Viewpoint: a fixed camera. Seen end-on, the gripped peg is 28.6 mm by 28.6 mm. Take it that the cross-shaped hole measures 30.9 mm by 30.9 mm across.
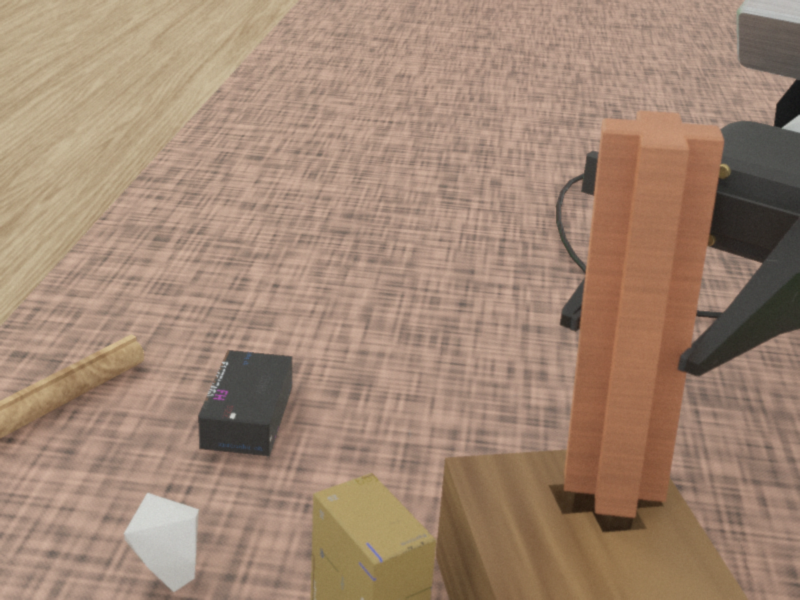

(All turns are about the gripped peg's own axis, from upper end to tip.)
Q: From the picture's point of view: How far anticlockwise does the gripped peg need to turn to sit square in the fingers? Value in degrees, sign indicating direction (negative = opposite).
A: -27
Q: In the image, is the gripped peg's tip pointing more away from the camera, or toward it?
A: away
